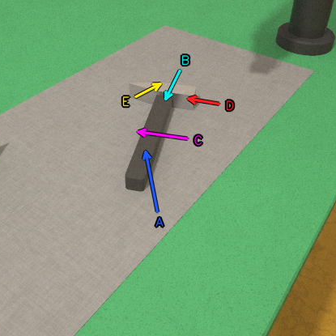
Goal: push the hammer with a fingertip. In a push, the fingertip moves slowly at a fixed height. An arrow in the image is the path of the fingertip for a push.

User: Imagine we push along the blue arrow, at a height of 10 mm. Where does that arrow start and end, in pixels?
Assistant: From [157, 211] to [145, 151]

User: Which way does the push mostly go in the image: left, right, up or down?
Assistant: up

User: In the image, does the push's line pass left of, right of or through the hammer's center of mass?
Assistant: Left of it

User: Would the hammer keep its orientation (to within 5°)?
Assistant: No.
